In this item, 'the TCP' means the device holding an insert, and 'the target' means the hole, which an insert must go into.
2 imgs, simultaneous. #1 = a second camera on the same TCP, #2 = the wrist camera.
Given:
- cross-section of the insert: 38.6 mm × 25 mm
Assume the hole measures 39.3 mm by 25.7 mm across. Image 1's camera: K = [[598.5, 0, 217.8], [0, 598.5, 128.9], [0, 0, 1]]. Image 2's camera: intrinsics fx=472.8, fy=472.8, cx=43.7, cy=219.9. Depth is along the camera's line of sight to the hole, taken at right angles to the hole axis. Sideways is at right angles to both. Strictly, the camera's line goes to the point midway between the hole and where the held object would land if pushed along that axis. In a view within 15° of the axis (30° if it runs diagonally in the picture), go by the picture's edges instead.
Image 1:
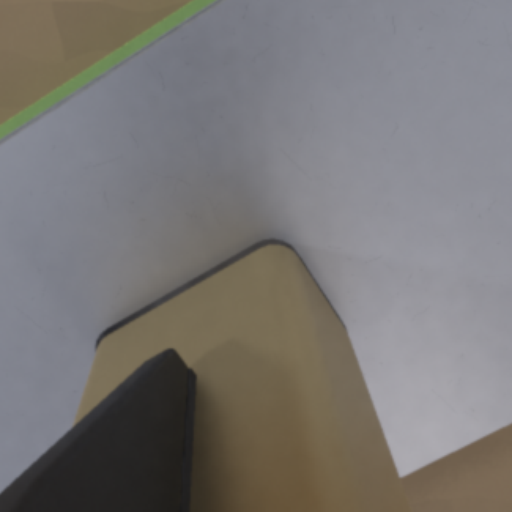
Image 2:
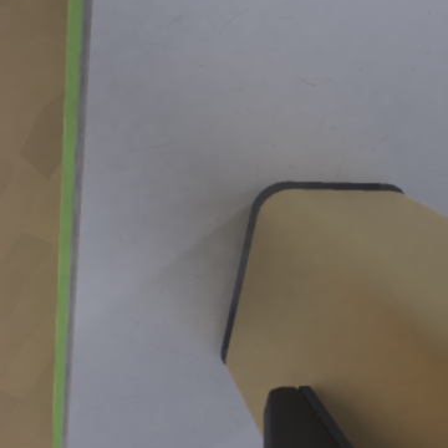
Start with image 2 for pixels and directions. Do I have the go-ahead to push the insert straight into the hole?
Yes. It's lined up and straight, so guide it straight in.
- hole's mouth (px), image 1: (221, 343)
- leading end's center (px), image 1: (222, 349)
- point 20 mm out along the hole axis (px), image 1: (222, 430)
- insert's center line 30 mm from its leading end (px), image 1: (224, 502)
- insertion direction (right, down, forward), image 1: [0.00, -0.25, 0.97]
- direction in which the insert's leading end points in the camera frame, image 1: [0.00, -0.25, 0.97]
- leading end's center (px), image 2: (311, 293)
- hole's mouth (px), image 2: (306, 286)
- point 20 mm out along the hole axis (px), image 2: (378, 361)
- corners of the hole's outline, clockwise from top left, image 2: (257, 180), (415, 183), (347, 373), (216, 371)
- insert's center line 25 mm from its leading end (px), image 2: (412, 400)
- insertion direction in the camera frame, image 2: [0.00, -0.40, 0.92]
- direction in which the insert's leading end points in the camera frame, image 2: [0.00, -0.40, 0.92]
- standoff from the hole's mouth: 0.002 m
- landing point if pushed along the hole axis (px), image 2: (306, 287)
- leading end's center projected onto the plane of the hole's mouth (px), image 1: (222, 342)
